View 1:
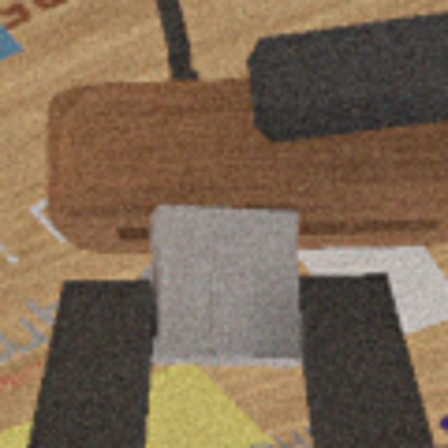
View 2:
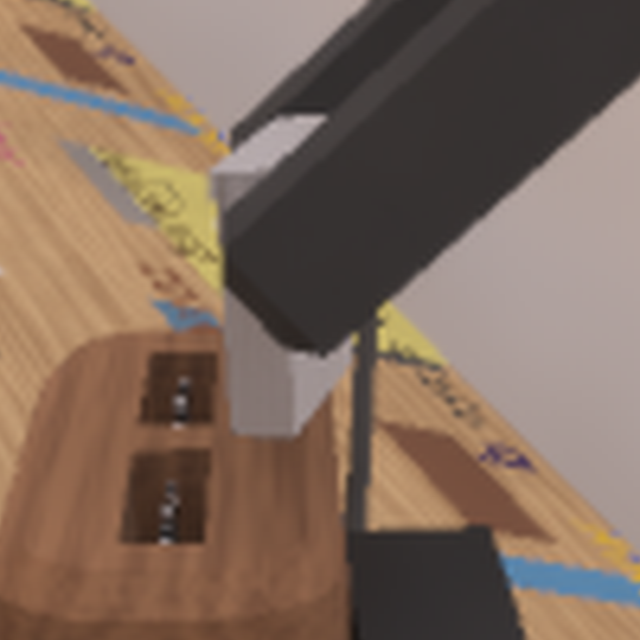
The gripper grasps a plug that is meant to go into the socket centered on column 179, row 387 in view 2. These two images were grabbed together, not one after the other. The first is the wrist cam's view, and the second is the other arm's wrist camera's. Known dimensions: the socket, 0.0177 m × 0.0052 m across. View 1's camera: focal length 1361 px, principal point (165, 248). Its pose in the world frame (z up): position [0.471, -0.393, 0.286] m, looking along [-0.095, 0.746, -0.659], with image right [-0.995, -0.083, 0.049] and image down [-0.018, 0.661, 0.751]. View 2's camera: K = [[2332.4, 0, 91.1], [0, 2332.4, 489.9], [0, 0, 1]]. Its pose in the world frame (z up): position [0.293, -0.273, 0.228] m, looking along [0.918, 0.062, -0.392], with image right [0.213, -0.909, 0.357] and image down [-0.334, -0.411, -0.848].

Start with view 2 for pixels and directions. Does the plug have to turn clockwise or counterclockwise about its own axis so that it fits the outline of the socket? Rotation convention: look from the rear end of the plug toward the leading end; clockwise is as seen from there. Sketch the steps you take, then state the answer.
Across its leading end, its midline runs from (263, 399) to (325, 400)
Matched to the socket, that would run from (262, 401) to (326, 398)
So it's rolled about 15° clockwise
Answer: counterclockwise
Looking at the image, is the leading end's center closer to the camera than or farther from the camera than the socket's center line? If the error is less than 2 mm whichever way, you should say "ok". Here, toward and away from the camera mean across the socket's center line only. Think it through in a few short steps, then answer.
View 2: leading end at (294, 400), socket at (179, 387)
View 1: leading end at (223, 212), socket at (187, 232)
Let g be the gap along the axis, d the offset away from view 2's camera, and s the offset to the right in view 2
s ≈ 8.1 mm
In view 2 it looks -1.2 mm out along the axis: 0.96 g + 0.29 d - 0.01 s = -1.2
In view 1 it looks 4.4 mm across the axis (right is positive): -1.0 d - 0.05 s = 4.4
Solving: g = 0.3 mm, d = -4.8 mm
Answer: closer
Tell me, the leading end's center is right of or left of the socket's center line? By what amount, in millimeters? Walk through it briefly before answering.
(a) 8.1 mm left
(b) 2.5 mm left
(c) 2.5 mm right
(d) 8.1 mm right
Leading end at (294, 400), socket at (179, 387)
Gap along the axis ≈ 0.3 mm
Pushed straight in, it lands at (294, 404)
Its miss has a component of 114.4 px right
Scale that way ≈ 14.07 px/mm
Offset = 114.4 / 14.07 = 8.1 mm
Answer: d
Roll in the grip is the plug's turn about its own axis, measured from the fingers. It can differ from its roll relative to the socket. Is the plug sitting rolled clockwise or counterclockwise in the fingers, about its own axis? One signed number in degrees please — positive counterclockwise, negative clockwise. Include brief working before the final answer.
Across its leading end, its midline runs from (263, 399) to (325, 400)
Square in the fingers, that would run from (262, 401) to (326, 398)
So it's rolled about 15° clockwise
Answer: -15
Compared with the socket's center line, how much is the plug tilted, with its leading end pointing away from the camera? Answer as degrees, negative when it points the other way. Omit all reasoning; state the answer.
0
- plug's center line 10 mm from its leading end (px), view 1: (225, 292)
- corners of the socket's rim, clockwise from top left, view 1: (115, 227), (257, 224), (256, 236), (119, 240)
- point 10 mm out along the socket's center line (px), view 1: (188, 308)
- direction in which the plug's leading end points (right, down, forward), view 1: [-0.01, -0.96, 0.26]
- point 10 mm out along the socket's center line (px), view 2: (175, 252)
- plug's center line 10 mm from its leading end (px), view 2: (287, 261)
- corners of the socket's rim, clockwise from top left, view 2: (149, 353), (218, 352), (213, 424), (137, 425)
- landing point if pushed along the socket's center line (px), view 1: (222, 210)
